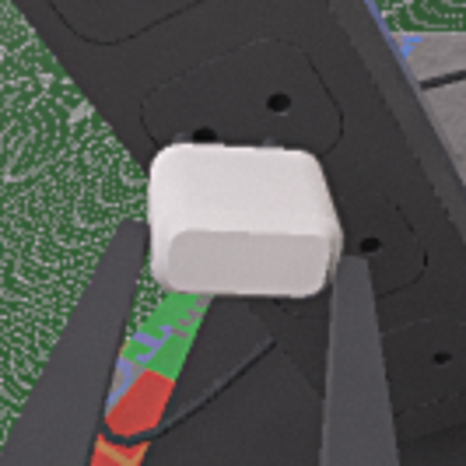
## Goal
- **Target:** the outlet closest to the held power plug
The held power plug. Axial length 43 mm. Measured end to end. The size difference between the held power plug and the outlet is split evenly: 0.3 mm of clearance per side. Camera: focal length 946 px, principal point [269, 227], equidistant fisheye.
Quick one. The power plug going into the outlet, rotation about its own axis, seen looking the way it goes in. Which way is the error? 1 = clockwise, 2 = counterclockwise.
1
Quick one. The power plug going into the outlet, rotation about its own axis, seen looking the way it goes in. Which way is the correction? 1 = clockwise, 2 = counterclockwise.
2
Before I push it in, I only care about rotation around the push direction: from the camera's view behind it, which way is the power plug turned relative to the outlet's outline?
Clockwise
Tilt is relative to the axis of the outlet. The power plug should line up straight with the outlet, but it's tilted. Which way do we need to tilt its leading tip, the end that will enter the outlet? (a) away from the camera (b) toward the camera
b
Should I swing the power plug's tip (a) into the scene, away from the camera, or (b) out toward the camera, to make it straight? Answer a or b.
b
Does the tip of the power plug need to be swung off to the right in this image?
Yes.
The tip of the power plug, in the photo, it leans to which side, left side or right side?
left
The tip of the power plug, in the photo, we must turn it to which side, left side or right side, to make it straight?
right
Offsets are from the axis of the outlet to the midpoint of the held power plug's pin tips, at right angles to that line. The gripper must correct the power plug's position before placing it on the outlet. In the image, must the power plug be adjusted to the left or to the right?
To the right
